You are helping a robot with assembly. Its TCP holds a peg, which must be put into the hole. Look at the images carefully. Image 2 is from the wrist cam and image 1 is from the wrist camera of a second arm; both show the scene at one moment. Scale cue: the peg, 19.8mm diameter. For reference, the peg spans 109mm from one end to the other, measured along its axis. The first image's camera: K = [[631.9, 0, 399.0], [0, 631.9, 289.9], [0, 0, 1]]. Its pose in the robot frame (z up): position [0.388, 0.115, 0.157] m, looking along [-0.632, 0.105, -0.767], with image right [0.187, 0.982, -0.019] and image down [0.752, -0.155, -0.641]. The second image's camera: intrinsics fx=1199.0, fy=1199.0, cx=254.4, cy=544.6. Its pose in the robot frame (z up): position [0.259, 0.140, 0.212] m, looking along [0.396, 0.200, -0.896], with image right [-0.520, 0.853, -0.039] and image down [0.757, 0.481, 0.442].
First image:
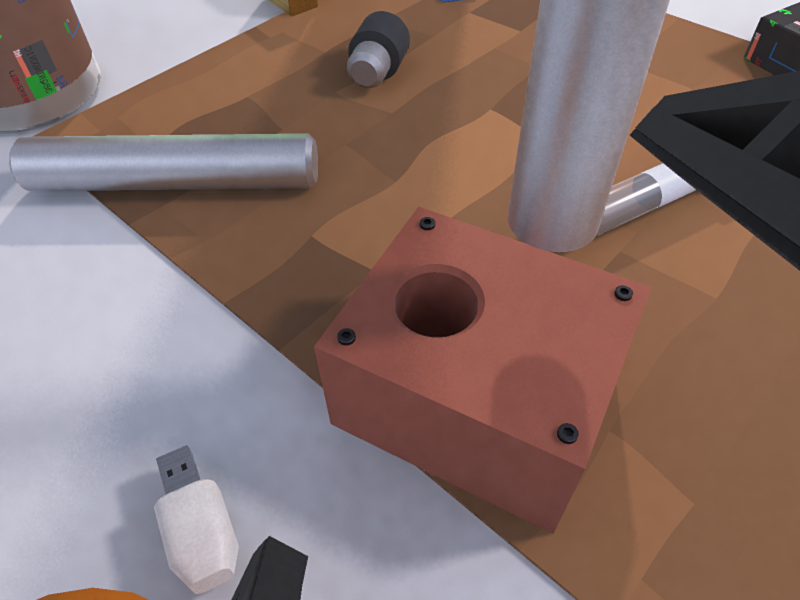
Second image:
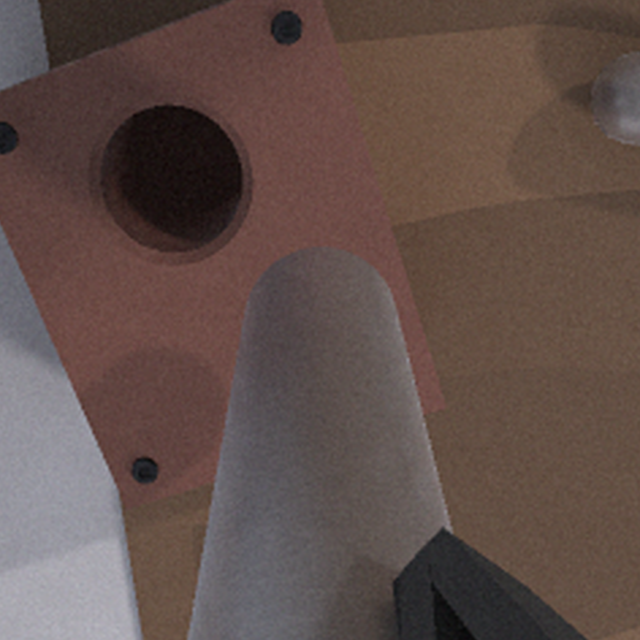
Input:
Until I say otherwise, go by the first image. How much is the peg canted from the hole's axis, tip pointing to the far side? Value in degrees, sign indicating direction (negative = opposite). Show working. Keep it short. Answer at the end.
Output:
If it were straight, the peg would be seen about 47° from end-on
It's seen about 47° from end-on
Its tail end leans 47 - 47 = 0°
So: 0
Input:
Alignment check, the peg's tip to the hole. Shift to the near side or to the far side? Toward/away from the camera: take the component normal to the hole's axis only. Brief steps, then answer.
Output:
Tip at (551, 225), hole at (436, 299)
Gap along the axis ≈ 20.5 mm
Pushed straight in, it lands at (537, 285)
Its miss has a component of 27.3 px to the far side
Scale that way ≈ 3.12 px/mm
Offset = 27.3 / 3.12 = 8.8 mm
So: near side
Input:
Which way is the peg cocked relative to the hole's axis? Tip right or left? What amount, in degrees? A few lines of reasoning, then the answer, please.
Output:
Tip at (551, 225)
30 mm back along its center line: (578, 109)
If it were straight, that would be at (578, 109)
The difference has a component of 0.0 px right
At about 5.53 px/mm, that's 0.0 / 5.53 = 0.0 mm
Its tail end leans asin(0.0 / 30) = 0° that way
So: 0°
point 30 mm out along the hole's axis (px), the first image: (440, 208)
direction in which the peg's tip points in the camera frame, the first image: [0.02, 0.64, 0.77]
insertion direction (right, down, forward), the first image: [0.02, 0.64, 0.77]
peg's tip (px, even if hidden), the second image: (320, 319)
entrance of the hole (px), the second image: (170, 182)
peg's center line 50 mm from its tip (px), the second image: (325, 466)
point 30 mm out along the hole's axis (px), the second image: (144, 225)
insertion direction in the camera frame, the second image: [0.04, -0.44, 0.90]
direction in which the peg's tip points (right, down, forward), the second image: [0.04, -0.44, 0.90]
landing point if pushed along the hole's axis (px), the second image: (318, 281)
